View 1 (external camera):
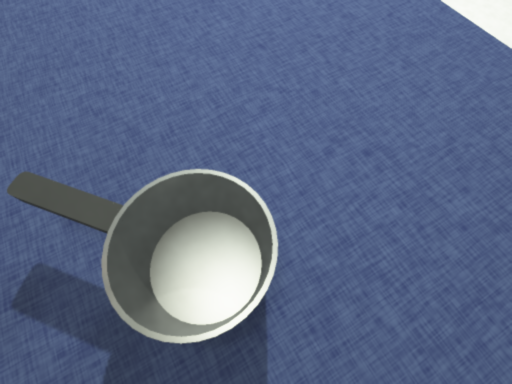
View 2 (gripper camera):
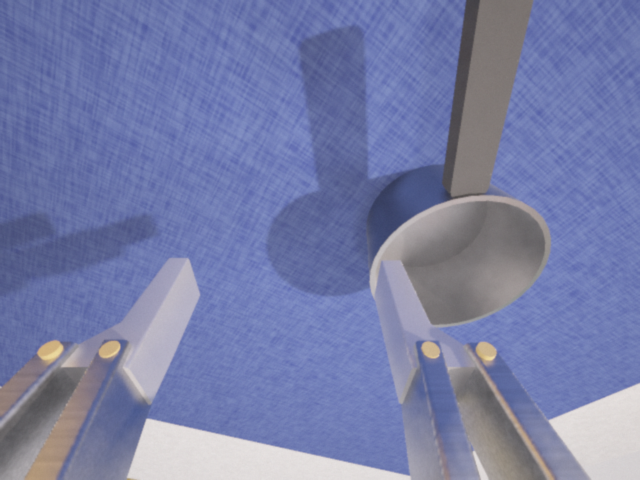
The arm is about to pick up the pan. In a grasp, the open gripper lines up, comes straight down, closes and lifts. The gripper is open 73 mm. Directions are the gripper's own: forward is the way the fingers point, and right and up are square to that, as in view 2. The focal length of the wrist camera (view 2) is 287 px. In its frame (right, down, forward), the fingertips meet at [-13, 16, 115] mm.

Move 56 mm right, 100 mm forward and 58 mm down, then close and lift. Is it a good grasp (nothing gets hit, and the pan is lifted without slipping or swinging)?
Yes

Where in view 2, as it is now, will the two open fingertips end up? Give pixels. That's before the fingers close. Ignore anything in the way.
[324, 244] and [414, 245]
